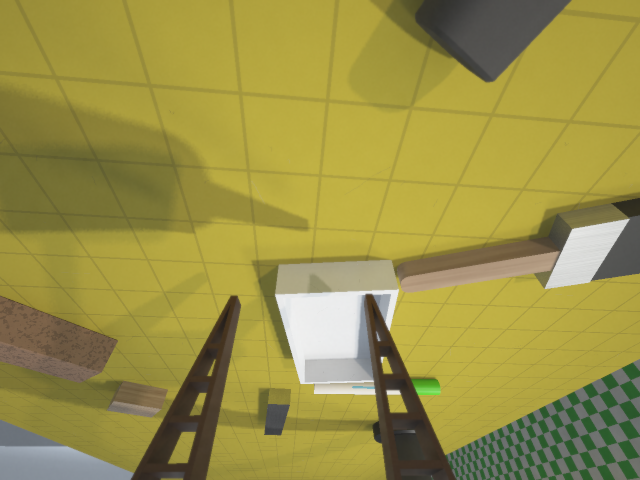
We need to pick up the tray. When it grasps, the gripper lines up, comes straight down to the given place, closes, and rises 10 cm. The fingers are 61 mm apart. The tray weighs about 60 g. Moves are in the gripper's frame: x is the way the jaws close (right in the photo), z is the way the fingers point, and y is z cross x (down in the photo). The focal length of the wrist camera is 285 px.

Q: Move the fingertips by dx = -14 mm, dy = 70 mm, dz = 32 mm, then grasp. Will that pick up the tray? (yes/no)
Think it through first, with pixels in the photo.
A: Open fingertips: [249, 318] and [331, 316]
Their height above the table: 11 mm
Way in: clear.
The fingers overlap it by 12 mm from their tips.
Width at the pads: 3 mm
Once gripped, the pads press on it head-on.
Weight: about 60 g
Center of mass: [337, 329], 44 mm horizontally from the middle of where it's gripped
The pads can hold that.
Answer: yes
